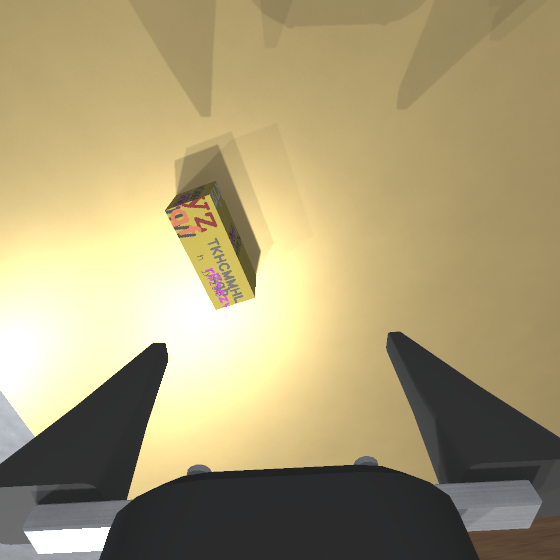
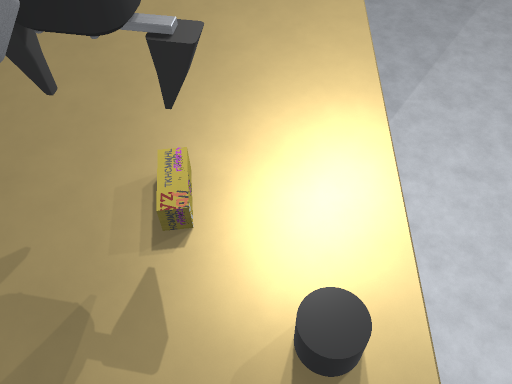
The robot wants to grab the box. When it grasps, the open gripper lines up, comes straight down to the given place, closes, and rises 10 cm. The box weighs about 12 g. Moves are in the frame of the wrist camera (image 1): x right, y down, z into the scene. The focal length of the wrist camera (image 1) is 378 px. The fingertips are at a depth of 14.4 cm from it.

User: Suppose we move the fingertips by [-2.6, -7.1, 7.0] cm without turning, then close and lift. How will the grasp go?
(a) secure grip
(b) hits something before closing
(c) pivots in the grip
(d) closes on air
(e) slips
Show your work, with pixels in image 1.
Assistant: Open fingertips: [158, 201] and [306, 195]
Their height above the table: 1.0 cm
Way in: clear.
The fingers overlap it by 1.9 cm from their tips.
Width at the pads: 2.5 cm
Once gripped, the pads press on it head-on.
Weight: about 12 g
Center of mass: [215, 246], 2.9 cm horizontally from the middle of where it's gripped
The pads can hold that.
Answer: a

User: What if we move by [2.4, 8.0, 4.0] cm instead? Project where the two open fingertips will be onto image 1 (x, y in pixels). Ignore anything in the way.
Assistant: [242, 498] and [413, 489]

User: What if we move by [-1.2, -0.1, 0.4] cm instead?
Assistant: [140, 345] and [354, 335]

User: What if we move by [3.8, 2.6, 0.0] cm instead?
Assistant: [266, 418] and [485, 407]
